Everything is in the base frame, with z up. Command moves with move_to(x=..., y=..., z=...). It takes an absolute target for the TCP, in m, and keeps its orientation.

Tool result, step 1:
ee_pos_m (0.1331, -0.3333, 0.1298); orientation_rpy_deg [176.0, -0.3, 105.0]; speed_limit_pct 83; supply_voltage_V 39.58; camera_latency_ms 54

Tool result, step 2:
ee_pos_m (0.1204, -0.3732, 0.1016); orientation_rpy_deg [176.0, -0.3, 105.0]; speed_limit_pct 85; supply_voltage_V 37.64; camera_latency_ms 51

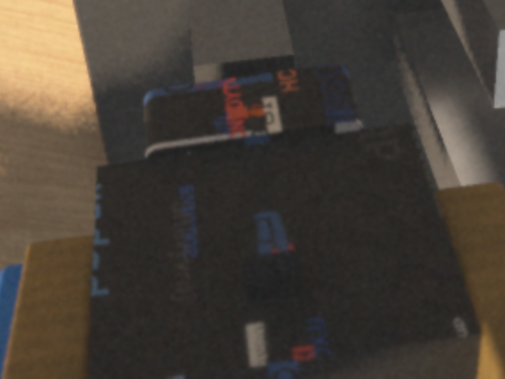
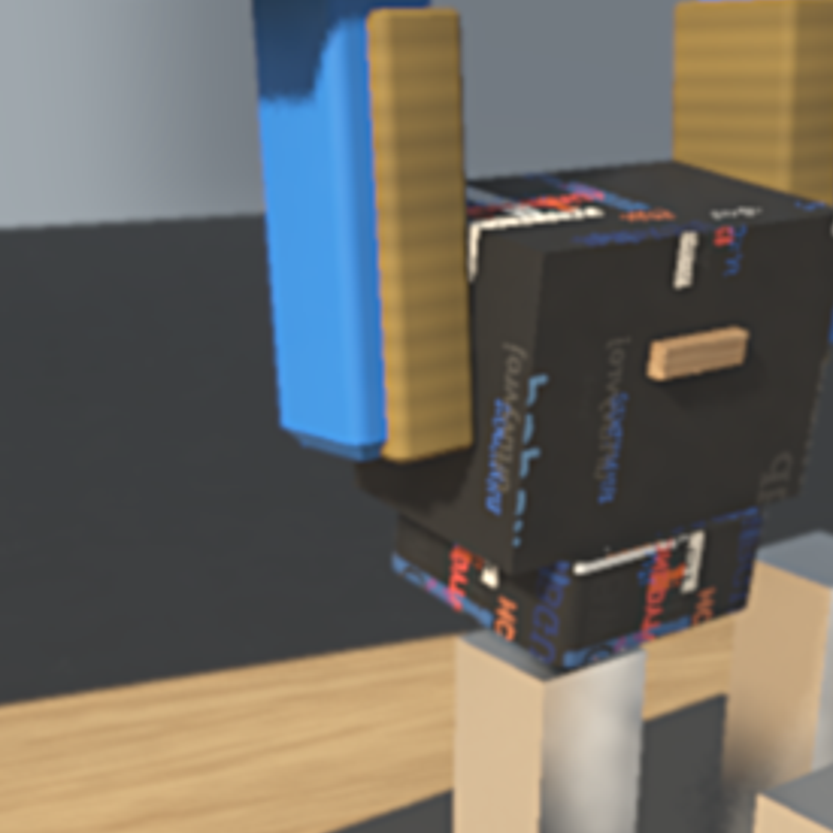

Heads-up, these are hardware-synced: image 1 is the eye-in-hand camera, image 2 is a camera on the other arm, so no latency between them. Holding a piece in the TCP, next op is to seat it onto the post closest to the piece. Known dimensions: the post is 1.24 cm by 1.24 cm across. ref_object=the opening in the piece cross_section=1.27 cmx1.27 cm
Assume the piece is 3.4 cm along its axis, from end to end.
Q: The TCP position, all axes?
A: (0.1204, -0.3732, 0.1016)

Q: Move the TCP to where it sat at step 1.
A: move_to(x=0.1331, y=-0.3333, z=0.1298)

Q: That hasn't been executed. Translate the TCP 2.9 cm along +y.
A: move_to(x=0.1204, y=-0.3442, z=0.1016)

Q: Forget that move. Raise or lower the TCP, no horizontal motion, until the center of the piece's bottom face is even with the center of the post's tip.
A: move_to(x=0.1204, y=-0.3732, z=0.0954)
